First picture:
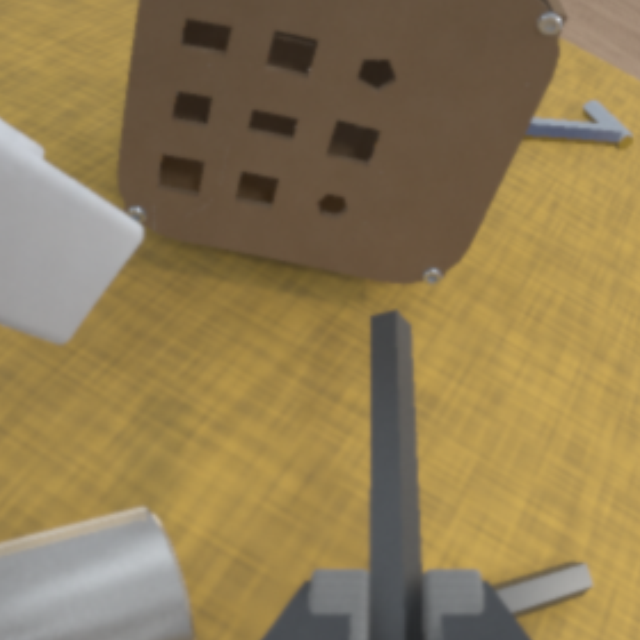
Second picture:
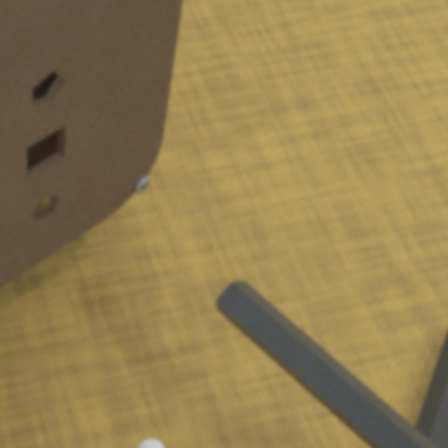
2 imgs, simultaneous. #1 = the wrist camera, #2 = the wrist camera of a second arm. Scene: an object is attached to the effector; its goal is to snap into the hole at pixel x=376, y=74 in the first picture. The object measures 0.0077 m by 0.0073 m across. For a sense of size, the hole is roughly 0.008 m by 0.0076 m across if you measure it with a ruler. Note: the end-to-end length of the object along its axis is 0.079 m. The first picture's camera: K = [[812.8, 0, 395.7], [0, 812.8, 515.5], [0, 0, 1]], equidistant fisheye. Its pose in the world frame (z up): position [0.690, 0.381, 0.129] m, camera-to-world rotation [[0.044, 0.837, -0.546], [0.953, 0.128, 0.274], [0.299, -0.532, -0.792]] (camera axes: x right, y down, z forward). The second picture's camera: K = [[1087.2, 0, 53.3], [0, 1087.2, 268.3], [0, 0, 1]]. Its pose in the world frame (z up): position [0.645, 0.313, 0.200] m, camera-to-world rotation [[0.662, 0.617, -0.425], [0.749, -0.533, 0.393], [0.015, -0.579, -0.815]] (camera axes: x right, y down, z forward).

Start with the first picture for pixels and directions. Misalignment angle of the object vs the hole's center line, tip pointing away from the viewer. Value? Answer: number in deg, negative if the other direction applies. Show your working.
Tip at (389, 325)
50 mm back along its center line: (393, 558)
If it were straight, that would be at (390, 568)
The difference has a component of 8.7 px toward the viewer
At about 3.59 px/mm, that's 8.7 / 3.59 = 2.4 mm
Its tail end leans asin(2.4 / 50) = 3° that way, so its tip points away from the viewer
=> 3
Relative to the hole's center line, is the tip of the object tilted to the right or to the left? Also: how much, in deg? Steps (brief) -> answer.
Tip at (389, 325)
50 mm back along its center line: (393, 558)
If it were straight, that would be at (390, 568)
The difference has a component of 3.0 px to the right
At about 7.09 px/mm, that's 3.0 / 7.09 = 0.4 mm
Its tail end leans asin(0.4 / 50) = 0° that way
=> 0°
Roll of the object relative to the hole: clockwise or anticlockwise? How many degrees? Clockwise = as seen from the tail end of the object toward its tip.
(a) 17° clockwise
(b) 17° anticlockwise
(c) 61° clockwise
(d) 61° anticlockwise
b
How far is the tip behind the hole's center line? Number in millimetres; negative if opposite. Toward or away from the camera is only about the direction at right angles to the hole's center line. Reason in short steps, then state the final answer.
The first picture: tip at (389, 325), hole at (376, 74)
The second picture: tip at (228, 294), hole at (47, 90)
Let g be the gap along the axis, d the offset away from the first picture's camera, and s the offset to the right in the first picture
s ≈ 2.8 mm
In the first picture it looks 44.6 mm out along the axis: 0.43 g + 0.91 d - 0.02 s = 44.6
In the second picture it looks 50.1 mm out along the axis: 0.84 g + 0.52 d + 0.15 s = 50.1
Solving: g = 40.7 mm, d = 29.9 mm
=> 29.9
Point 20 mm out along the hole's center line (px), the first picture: (375, 122)
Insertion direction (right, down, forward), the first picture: [-0.01, -0.83, 0.56]
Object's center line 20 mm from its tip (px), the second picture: (308, 364)
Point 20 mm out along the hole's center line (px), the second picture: (121, 157)
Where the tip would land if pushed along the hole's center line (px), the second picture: (89, 165)
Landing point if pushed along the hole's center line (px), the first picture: (388, 200)
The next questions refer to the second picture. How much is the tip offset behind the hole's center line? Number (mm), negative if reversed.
30.2
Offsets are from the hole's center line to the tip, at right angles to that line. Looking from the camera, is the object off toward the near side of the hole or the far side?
Far side
